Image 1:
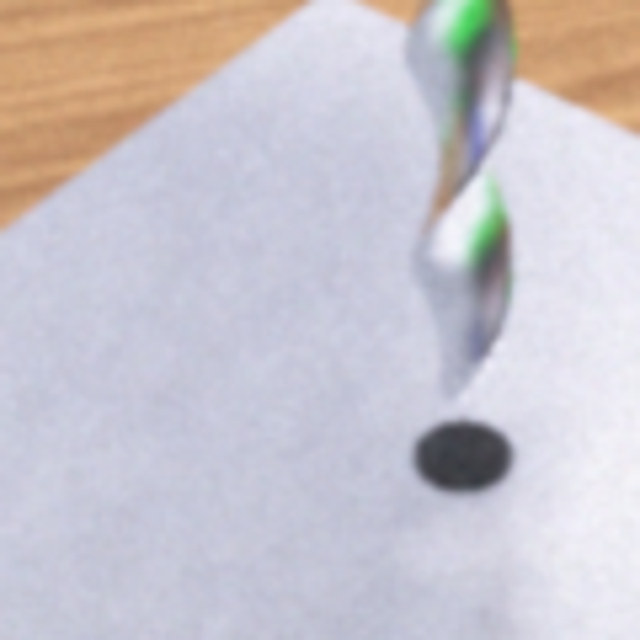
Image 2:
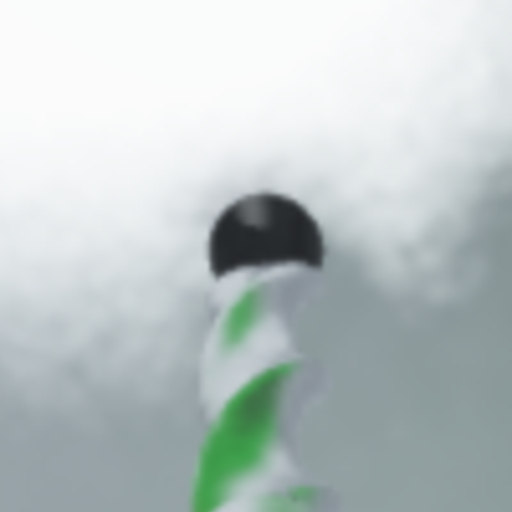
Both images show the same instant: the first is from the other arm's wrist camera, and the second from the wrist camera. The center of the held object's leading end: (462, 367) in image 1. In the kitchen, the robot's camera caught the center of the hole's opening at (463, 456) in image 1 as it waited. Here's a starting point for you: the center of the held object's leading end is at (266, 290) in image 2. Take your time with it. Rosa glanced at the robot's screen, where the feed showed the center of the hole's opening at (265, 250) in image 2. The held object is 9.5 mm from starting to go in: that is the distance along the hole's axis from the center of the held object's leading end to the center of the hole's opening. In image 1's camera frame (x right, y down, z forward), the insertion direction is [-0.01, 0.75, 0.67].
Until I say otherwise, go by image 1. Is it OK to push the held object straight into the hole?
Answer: Yes. It's lined up and straight, so push it straight in.
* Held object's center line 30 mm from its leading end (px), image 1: (459, 44)
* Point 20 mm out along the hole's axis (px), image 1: (461, 261)
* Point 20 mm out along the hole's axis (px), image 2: (266, 341)
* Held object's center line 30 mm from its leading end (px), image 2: (266, 455)
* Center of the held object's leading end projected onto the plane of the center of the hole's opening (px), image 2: (265, 250)
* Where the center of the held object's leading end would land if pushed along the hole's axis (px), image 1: (463, 456)
